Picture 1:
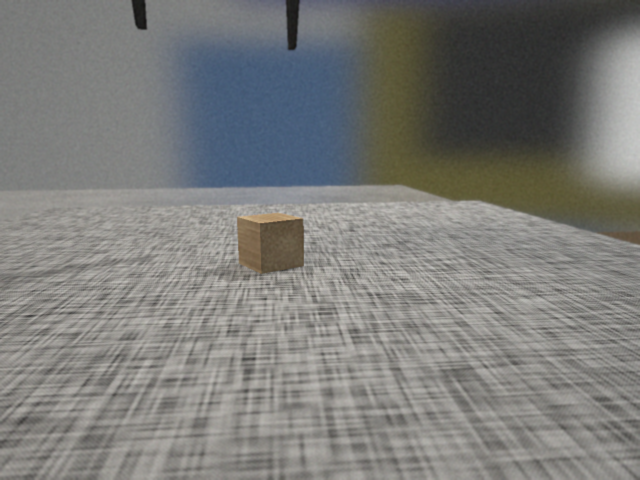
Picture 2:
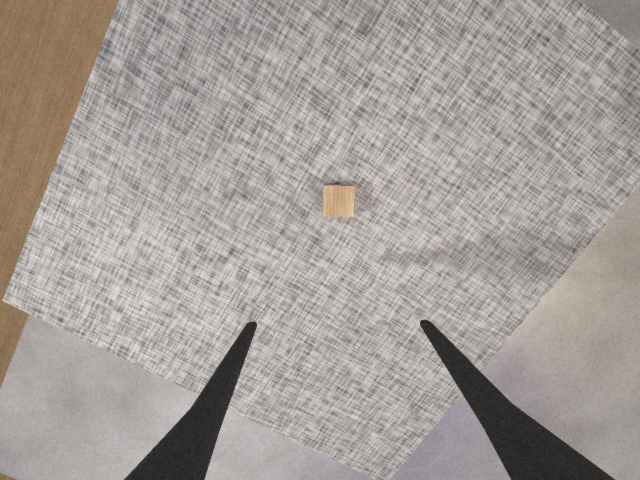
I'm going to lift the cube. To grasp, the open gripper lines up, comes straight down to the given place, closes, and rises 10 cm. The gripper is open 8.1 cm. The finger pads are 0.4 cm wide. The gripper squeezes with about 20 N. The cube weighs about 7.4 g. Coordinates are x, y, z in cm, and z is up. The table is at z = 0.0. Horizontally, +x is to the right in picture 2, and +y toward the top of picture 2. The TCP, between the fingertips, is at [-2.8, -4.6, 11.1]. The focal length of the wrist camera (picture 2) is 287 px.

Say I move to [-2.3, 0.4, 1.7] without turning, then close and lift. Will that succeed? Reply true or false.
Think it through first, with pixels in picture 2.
Open fingertips: [284, 202] and [388, 201]
Their height above the table: 1.7 cm
Way in: clear.
The fingers overlap it by 0.7 cm from their tips.
Width at the pads: 2.2 cm
Once gripped, the pads press on it head-on.
Weight: about 7.4 g
Center of mass: [337, 199], 0.1 cm horizontally from the middle of where it's gripped
The pads can hold that.
Answer: true
